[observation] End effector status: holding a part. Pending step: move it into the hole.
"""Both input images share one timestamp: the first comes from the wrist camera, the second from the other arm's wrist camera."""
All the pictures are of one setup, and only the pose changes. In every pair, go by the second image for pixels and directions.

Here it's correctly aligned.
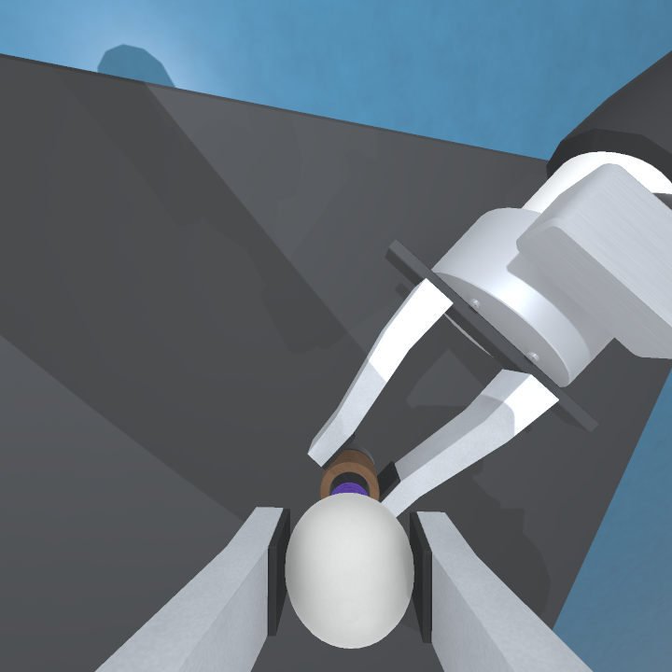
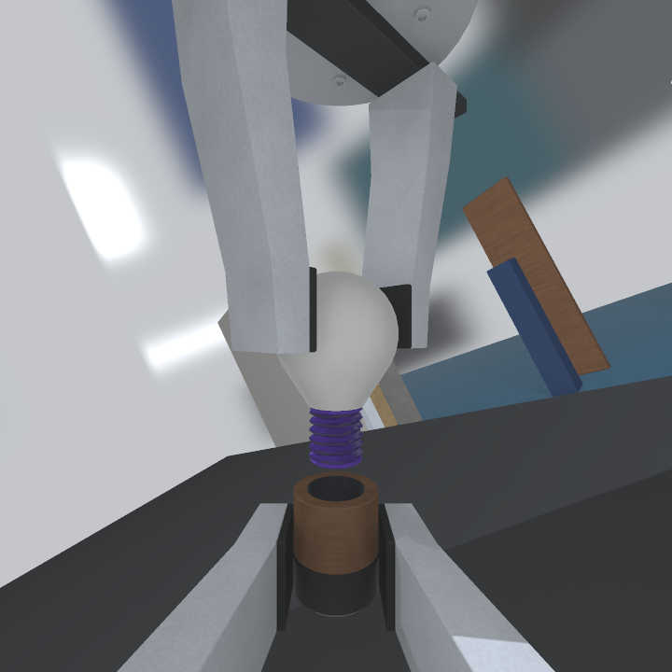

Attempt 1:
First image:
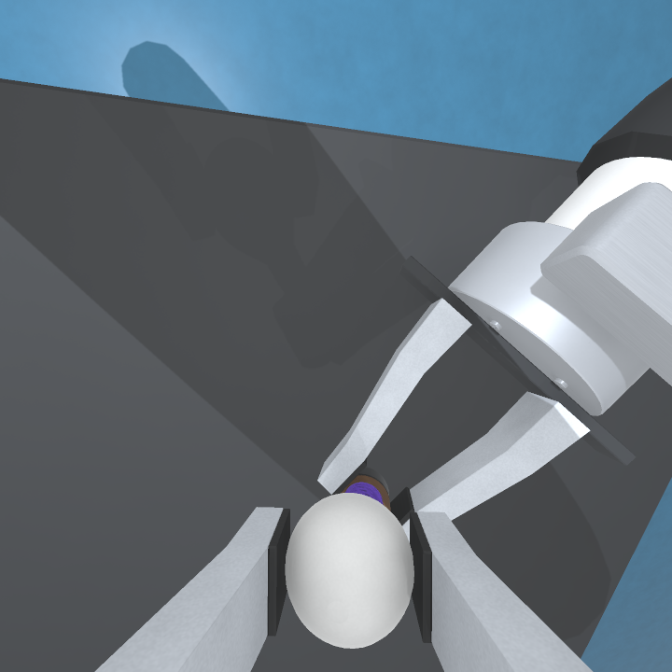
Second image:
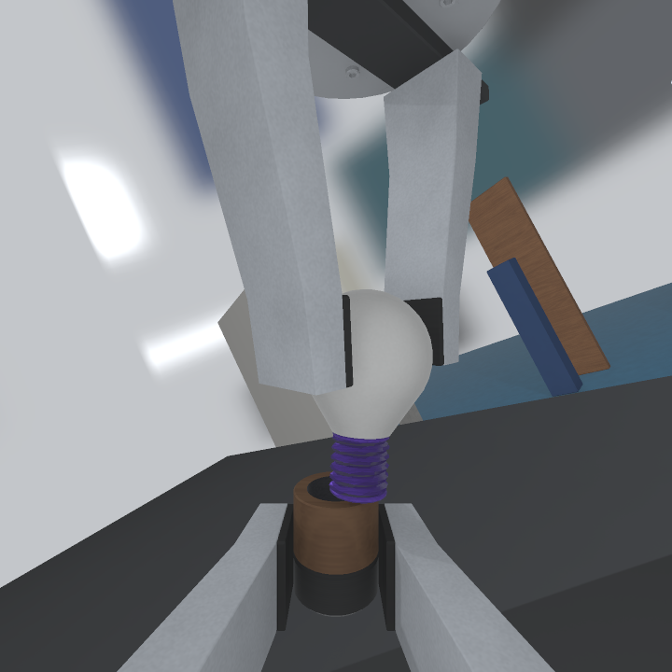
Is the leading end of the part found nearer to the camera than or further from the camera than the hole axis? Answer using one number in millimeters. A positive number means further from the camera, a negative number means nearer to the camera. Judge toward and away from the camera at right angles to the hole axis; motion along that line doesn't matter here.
-8.3

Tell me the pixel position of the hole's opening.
[336, 487]

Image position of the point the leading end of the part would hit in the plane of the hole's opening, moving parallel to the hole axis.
[358, 500]

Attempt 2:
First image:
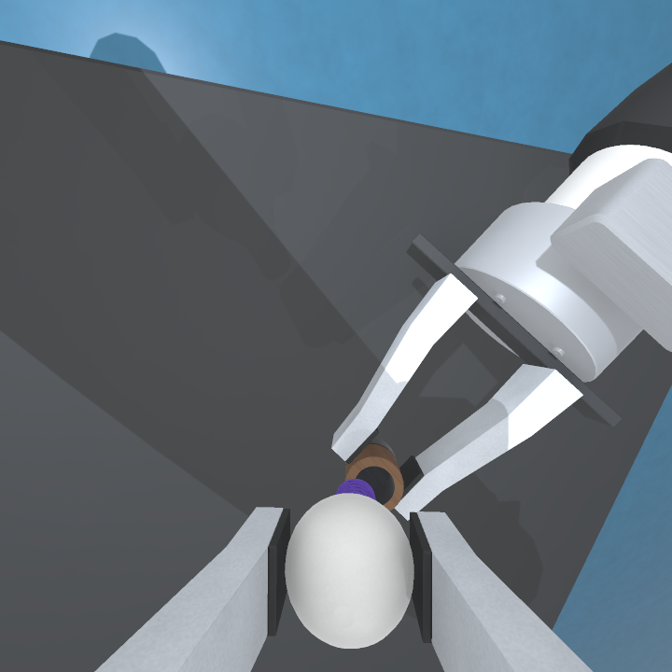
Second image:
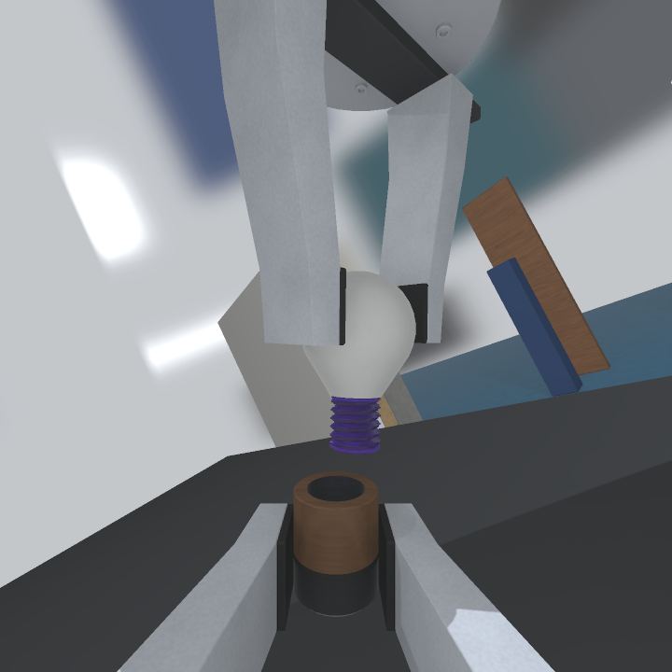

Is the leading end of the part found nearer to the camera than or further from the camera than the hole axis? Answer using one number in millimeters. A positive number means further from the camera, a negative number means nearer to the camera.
5.9

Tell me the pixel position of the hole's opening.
[336, 487]

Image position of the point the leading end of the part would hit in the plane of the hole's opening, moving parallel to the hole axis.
[354, 479]

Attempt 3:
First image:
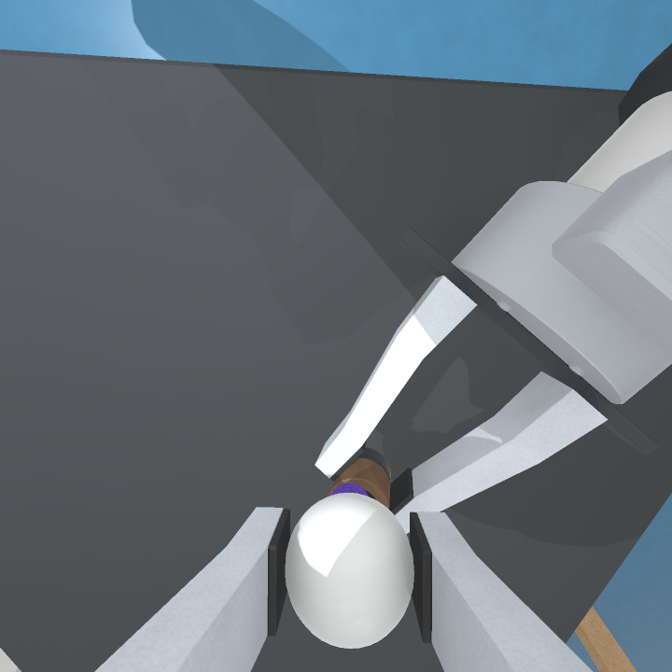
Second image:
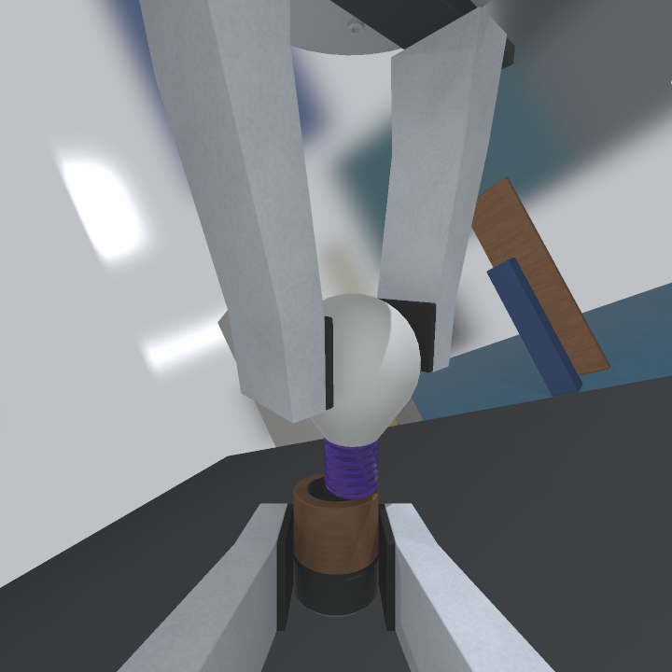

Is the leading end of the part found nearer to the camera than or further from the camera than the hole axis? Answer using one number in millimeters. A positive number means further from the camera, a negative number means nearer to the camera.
-0.4

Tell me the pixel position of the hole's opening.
[336, 487]

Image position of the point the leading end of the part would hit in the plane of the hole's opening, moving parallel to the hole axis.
[351, 488]
